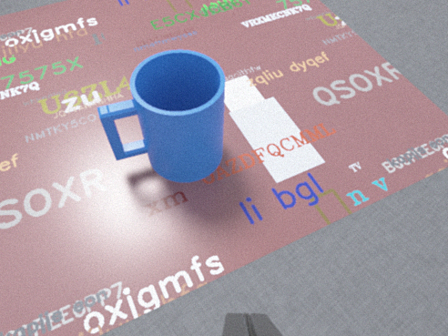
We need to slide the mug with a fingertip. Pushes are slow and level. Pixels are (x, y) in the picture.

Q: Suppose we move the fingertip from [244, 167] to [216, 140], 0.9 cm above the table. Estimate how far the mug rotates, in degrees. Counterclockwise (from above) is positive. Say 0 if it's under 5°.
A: 15
